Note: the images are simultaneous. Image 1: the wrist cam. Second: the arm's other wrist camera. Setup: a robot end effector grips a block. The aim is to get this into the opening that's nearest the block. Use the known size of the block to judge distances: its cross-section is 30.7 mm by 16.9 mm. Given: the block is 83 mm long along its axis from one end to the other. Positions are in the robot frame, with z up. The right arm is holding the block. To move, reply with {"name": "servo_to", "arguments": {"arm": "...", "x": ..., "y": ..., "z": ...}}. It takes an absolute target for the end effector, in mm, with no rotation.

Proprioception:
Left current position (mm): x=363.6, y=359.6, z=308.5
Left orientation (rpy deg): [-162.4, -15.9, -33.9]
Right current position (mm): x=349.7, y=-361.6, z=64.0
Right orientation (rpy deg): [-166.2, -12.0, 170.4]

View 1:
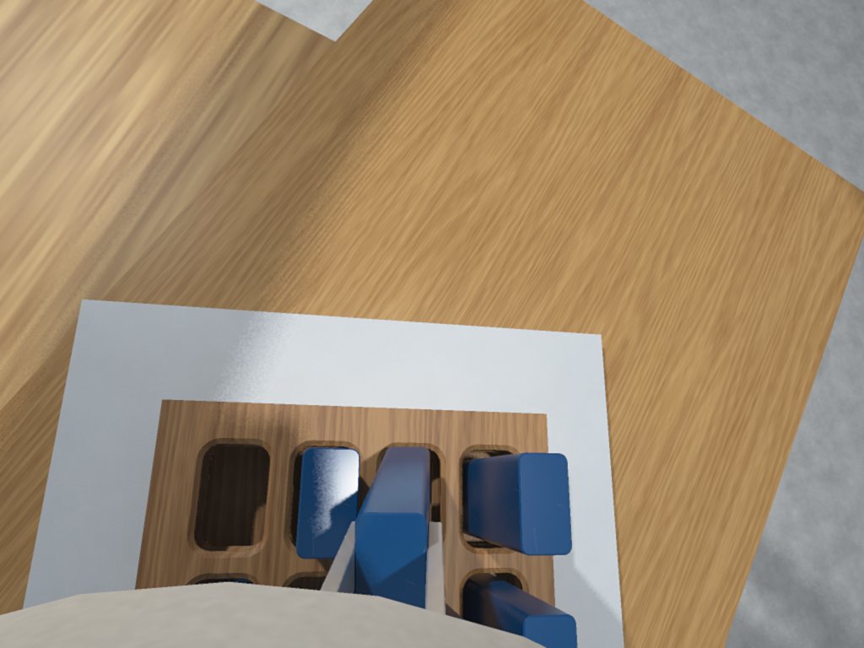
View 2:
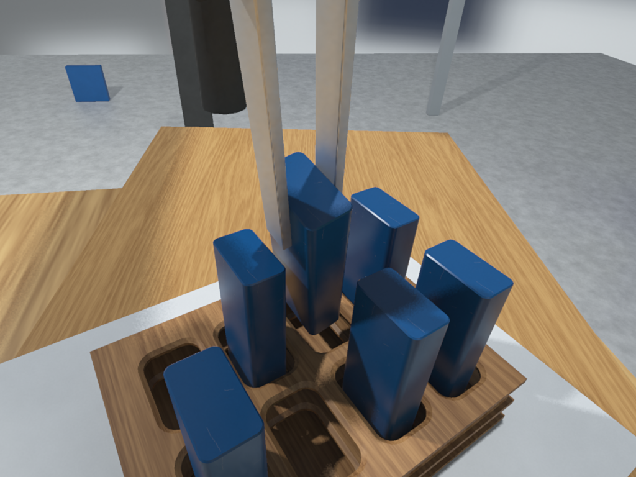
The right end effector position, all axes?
x=349.7, y=-361.6, z=64.0
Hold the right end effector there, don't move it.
{"name": "servo_to", "arguments": {"arm": "right", "x": 349.7, "y": -361.6, "z": 64.0}}
